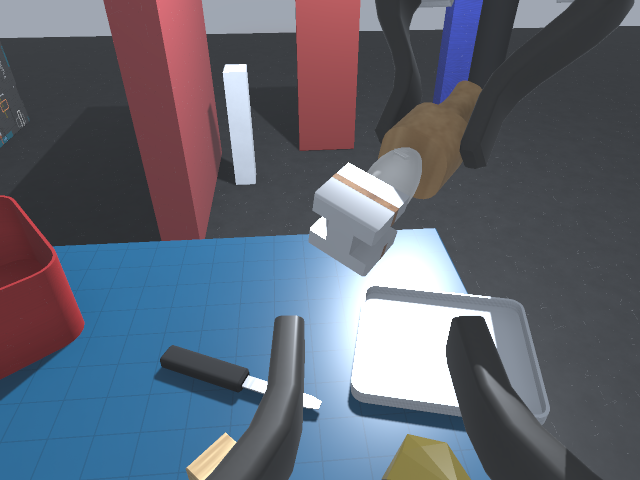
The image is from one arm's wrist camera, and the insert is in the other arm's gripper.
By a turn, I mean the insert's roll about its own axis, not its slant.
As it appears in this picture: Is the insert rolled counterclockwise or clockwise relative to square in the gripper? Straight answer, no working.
clockwise

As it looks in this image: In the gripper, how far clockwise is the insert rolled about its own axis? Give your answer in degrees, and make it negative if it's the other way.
+20.2

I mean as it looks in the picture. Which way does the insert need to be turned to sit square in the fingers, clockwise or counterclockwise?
counterclockwise
